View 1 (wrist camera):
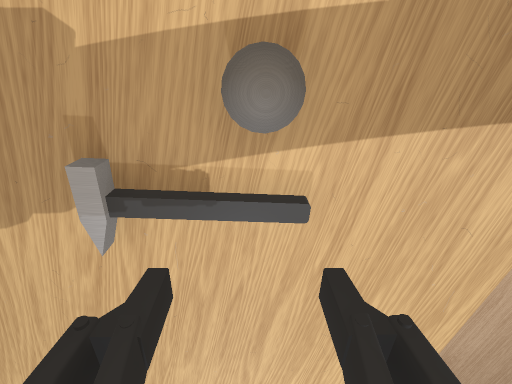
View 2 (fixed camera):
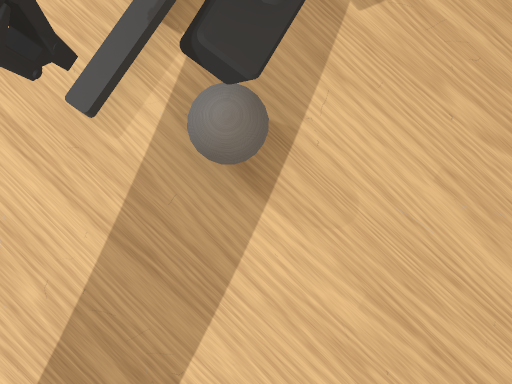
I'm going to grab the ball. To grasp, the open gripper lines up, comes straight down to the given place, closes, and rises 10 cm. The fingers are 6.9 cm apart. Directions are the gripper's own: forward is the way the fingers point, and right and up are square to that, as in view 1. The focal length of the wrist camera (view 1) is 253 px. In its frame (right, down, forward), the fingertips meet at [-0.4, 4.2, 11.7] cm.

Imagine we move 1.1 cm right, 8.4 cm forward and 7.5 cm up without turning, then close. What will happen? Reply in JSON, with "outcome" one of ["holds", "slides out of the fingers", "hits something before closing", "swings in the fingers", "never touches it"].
{"outcome": "holds"}

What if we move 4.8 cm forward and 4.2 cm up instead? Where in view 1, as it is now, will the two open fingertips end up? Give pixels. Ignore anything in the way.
[185, 161] and [309, 163]

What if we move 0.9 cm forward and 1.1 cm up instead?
[173, 251] and [319, 251]
